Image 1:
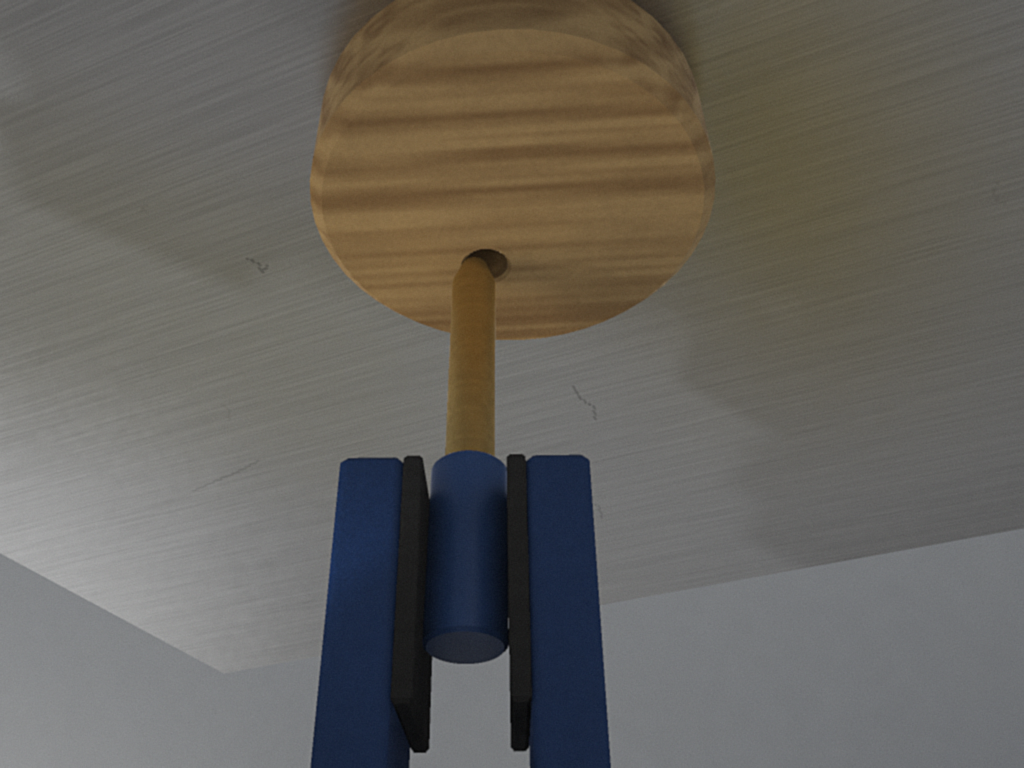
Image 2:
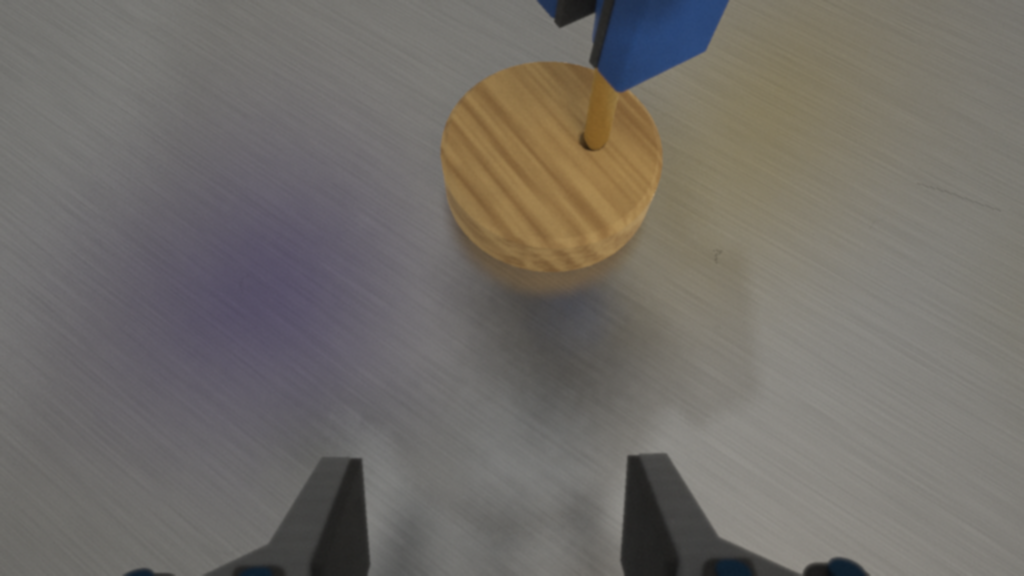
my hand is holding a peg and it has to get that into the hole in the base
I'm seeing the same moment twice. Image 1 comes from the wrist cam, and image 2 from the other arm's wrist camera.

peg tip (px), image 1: (474, 266)
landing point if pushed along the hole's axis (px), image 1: (474, 265)
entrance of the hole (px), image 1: (486, 266)
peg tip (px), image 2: (594, 144)

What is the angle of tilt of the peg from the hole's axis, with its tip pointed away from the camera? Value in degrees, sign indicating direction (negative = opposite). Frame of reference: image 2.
2

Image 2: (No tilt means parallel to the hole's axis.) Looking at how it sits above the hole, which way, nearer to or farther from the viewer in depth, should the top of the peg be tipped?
Away from the viewer
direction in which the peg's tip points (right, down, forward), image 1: [-0.01, -0.77, 0.63]
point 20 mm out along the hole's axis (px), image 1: (486, 363)
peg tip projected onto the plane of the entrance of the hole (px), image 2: (594, 144)
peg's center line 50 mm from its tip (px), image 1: (467, 538)
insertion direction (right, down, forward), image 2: [-0.02, 0.38, 0.92]

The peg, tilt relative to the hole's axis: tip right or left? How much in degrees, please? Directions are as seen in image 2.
right, 1 deg
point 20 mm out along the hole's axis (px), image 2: (602, 90)
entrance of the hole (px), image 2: (592, 139)

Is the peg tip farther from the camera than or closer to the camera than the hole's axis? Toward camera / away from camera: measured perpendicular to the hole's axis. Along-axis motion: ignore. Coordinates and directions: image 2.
closer

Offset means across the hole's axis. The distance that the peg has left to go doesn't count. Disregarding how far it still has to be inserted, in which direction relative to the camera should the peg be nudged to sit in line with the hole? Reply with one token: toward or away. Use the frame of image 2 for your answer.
away
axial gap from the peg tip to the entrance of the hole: 0.2 mm
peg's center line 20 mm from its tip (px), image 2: (603, 97)
